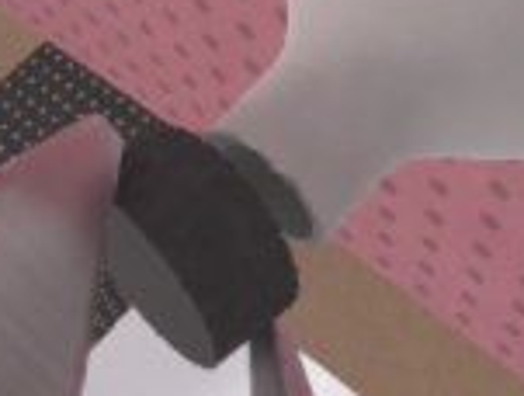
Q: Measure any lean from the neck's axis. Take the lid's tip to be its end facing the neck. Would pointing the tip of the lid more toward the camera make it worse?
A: No
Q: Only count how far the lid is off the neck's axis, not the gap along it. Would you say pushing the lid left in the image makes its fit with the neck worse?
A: Yes
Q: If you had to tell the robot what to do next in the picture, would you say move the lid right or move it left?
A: I'd say move it right.
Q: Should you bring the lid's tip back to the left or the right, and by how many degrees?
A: The left, 8.4°
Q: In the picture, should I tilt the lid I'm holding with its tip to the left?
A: Yes
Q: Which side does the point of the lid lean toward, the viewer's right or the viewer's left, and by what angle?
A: The viewer's right, 8.4°
